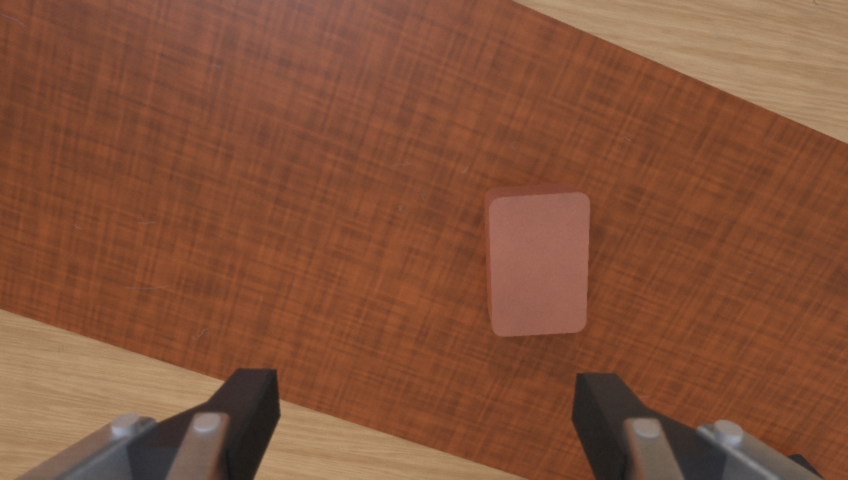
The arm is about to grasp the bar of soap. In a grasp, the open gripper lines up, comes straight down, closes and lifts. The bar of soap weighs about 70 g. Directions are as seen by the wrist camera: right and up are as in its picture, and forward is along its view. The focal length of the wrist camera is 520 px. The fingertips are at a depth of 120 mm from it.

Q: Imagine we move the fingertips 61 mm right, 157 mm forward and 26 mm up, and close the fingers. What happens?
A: It's held firmly, and lifts cleanly.

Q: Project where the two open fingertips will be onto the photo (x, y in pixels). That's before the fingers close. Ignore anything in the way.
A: (474, 257) and (602, 258)

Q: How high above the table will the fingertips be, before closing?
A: 13 mm

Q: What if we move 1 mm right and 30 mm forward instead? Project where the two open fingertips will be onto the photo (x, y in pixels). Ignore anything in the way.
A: (311, 362) and (547, 365)

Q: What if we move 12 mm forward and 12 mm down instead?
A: (292, 425) and (559, 429)
